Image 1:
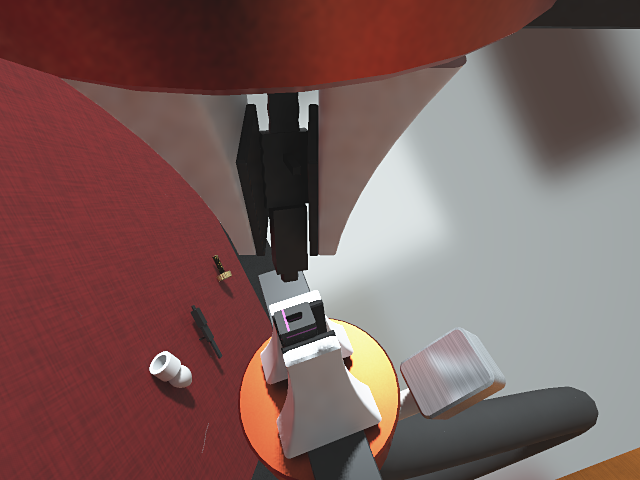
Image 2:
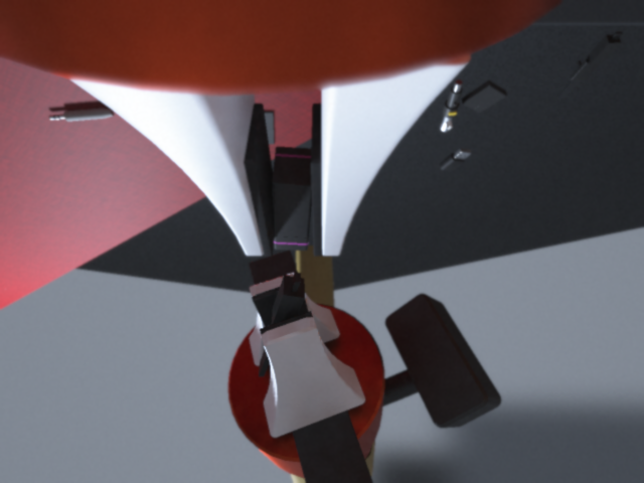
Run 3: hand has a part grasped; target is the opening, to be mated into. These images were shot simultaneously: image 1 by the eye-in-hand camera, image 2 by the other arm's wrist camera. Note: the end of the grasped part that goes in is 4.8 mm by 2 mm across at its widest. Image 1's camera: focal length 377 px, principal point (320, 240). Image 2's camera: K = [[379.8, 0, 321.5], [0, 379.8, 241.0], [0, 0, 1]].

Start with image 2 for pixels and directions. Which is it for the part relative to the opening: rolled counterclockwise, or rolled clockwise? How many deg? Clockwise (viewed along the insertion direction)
Clockwise, 1 degree
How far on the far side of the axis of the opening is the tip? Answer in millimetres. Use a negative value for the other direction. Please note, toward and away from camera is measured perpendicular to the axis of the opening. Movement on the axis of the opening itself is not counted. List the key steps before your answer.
Image 2: tip at (297, 277), opening at (291, 232)
Image 1: tip at (290, 279), opening at (294, 317)
Let g be the gap along the axis, d the offset away from image 2's camera, and s the offset to the right in image 2
s ≈ 2.3 mm
In image 2 it looks 13.8 mm out along the axis: 0.6 g - 0.8 d + 0.02 s = 13.8
In image 1 it looks 1.6 mm across the axis (right is positive): -1.0 d + 0.05 s = 1.6
Solving: g = 20.9 mm, d = -1.5 mm
Answer: -1.5
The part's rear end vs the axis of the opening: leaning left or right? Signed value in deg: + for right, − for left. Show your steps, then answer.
Tip at (297, 277)
50 mm back along its center line: (266, 357)
If it were straight, that would be at (294, 337)
The difference has a component of 26.2 px left
At about 2.48 px/mm, that's 26.2 / 2.48 = 10.6 mm
Its rear end leans asin(10.6 / 50) = 12° that way, so its tip points right
Answer: -12
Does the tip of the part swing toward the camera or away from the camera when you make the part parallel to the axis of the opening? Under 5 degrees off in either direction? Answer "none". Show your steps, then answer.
Tip at (297, 277)
50 mm back along its center line: (266, 357)
If it were straight, that would be at (294, 337)
The difference has a component of 21.8 px toward the camera
At about 2.41 px/mm, that's 21.8 / 2.41 = 9.0 mm
Its rear end leans asin(9.0 / 50) = 10° that way, so its tip points away from the camera
Answer: Toward
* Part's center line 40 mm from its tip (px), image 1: (284, 130)
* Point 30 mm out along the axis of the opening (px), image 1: (276, 252)
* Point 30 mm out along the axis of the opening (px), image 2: (290, 286)
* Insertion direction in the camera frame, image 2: [0.08, -0.58, -0.81]
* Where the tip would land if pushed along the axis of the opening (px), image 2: (300, 237)
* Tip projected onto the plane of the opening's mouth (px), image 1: (301, 321)
